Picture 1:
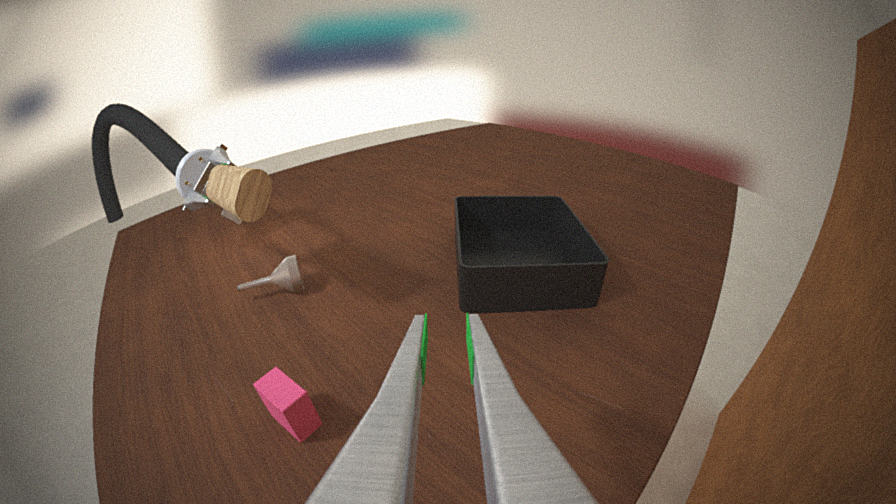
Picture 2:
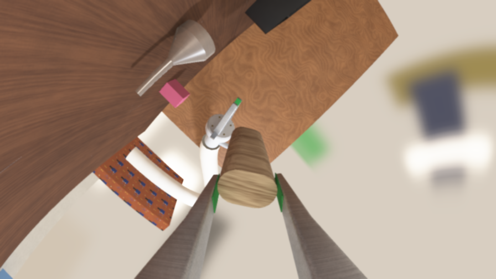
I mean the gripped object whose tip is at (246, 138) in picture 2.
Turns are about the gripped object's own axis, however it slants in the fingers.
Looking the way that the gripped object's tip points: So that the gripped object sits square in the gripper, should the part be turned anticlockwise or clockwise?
anticlockwise
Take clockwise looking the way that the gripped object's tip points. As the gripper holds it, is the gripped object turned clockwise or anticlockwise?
clockwise
